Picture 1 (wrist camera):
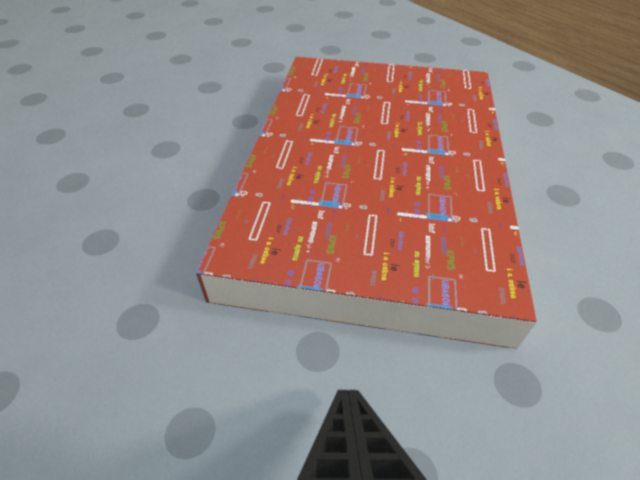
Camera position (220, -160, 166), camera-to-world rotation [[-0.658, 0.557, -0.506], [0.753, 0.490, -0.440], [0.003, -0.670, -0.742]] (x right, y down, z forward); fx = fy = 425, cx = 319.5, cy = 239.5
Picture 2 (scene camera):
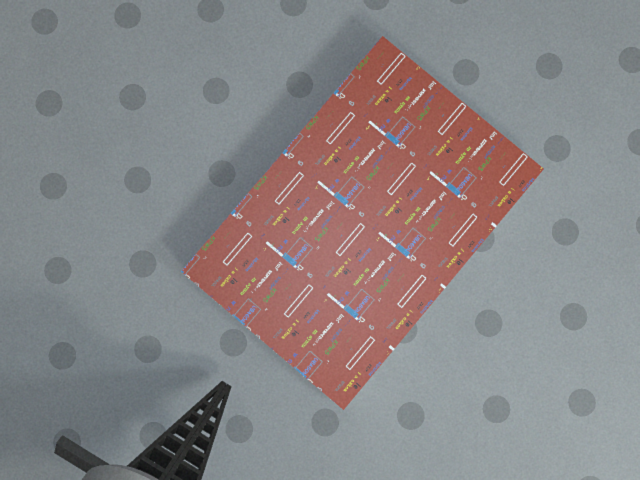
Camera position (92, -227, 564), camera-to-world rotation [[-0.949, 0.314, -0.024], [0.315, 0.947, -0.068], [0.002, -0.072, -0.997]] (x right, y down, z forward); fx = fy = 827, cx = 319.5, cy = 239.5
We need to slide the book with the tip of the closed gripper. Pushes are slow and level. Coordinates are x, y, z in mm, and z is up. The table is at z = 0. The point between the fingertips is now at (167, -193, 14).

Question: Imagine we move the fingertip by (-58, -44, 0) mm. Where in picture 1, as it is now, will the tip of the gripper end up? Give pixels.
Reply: (352, 246)

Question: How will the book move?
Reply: It slides along with almost no turn.
